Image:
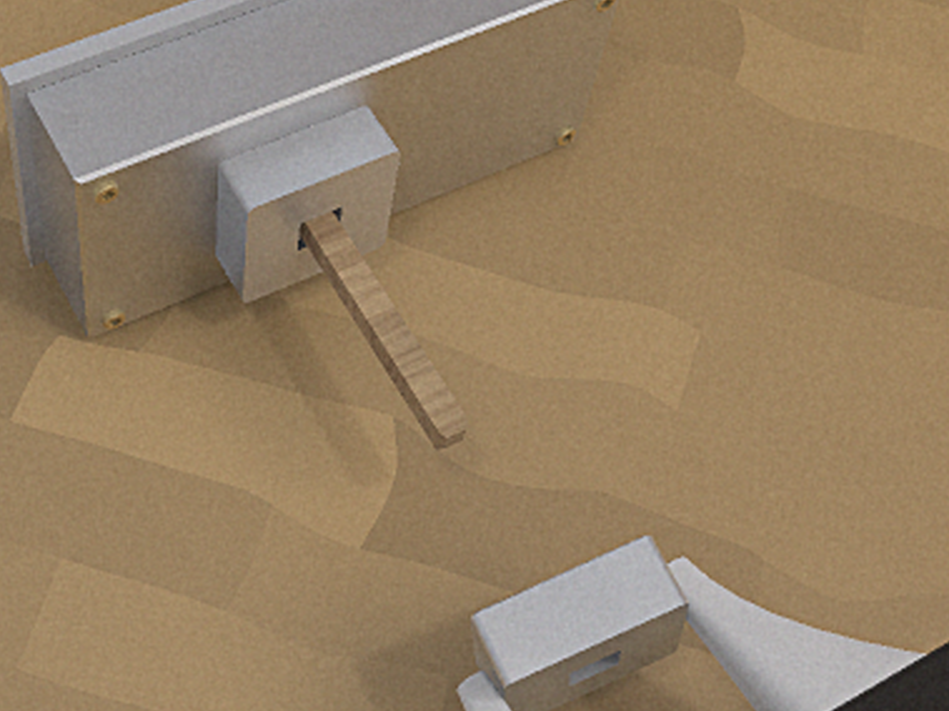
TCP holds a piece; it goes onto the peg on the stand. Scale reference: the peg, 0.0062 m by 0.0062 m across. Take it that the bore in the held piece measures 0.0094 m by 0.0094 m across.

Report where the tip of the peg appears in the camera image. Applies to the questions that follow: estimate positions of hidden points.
(454, 439)
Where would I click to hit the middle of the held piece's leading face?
(559, 601)
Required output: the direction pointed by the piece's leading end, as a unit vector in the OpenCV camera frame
[-0.37, -0.78, 0.50]
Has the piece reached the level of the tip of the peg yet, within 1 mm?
no
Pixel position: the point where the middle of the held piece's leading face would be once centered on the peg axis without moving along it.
(557, 599)
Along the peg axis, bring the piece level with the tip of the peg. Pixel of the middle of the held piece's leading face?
(457, 441)
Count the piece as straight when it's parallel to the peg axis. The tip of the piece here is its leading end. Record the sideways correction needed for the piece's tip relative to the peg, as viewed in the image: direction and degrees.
Left, 5°
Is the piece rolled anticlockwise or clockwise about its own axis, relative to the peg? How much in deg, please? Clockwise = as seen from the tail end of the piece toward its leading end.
12° anticlockwise
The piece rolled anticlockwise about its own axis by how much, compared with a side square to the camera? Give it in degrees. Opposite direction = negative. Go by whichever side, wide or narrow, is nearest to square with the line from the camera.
-8
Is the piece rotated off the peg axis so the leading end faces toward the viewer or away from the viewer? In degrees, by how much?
1° toward
